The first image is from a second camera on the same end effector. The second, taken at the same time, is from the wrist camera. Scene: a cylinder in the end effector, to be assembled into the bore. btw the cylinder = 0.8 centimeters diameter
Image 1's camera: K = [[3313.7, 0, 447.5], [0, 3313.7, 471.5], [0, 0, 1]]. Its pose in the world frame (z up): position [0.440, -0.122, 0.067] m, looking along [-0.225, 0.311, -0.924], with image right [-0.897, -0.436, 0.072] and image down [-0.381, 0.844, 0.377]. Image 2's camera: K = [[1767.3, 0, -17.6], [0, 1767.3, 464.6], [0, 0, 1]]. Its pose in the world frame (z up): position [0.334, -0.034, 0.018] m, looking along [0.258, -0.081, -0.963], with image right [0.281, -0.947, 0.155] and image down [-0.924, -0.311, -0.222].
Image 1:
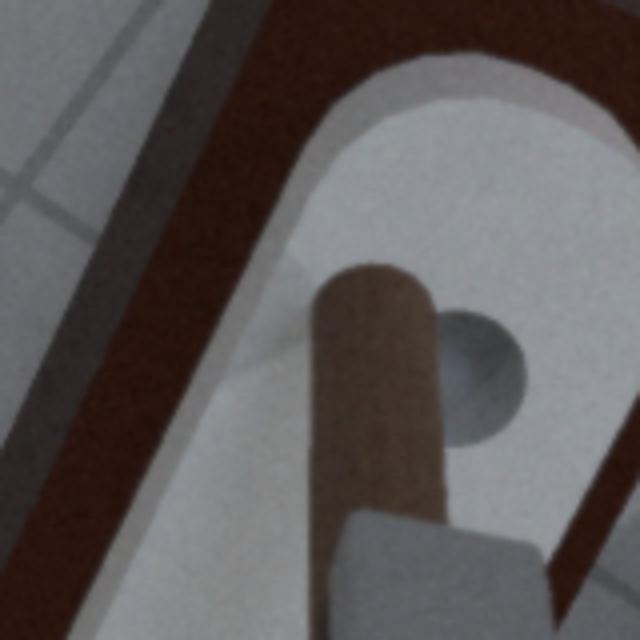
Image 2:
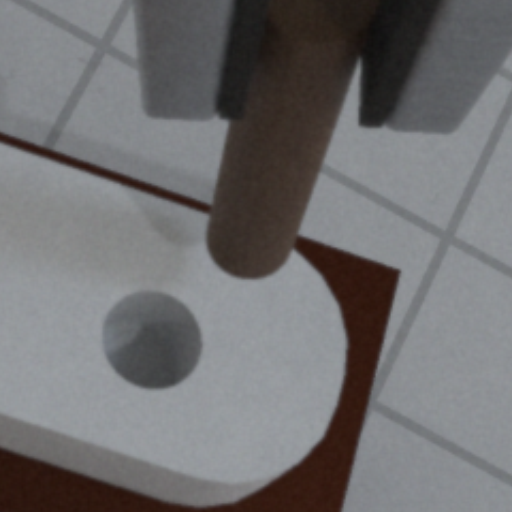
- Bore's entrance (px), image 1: [454, 379]
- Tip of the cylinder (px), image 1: [372, 318]
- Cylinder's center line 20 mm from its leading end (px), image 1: [378, 497]
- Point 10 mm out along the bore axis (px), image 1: [466, 434]
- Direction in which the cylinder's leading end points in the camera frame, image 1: [-0.03, -0.55, 0.83]
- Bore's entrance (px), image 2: [152, 339]
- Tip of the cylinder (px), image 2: [249, 238]
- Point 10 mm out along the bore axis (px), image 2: [179, 307]
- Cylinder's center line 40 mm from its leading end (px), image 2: [306, 33]
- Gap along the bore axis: 9.6 mm
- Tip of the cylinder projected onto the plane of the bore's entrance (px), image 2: [219, 272]
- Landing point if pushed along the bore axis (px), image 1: [365, 268]
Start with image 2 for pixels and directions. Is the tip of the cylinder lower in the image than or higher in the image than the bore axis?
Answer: Higher
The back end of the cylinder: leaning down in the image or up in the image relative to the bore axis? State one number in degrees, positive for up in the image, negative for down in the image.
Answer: 0
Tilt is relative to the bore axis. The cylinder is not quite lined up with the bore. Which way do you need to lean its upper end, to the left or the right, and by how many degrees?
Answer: To the right, 12°
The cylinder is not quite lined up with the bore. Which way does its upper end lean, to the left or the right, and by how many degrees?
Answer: To the left, 12°
